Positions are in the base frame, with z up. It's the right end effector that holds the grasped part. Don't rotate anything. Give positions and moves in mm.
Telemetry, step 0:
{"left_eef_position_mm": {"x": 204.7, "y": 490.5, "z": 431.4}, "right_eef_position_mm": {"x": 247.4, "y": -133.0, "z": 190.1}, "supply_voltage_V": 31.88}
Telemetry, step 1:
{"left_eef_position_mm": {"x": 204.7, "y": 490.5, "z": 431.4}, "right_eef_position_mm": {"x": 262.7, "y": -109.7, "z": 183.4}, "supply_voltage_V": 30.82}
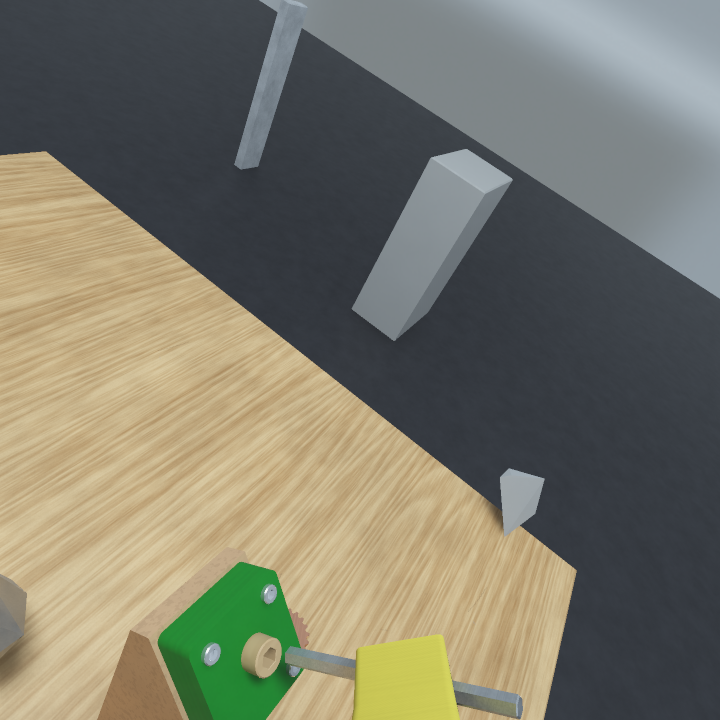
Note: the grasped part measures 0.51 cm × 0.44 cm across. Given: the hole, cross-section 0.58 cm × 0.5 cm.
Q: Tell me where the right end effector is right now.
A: {"x": 262.7, "y": -109.7, "z": 183.4}

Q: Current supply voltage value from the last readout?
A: 30.82 V
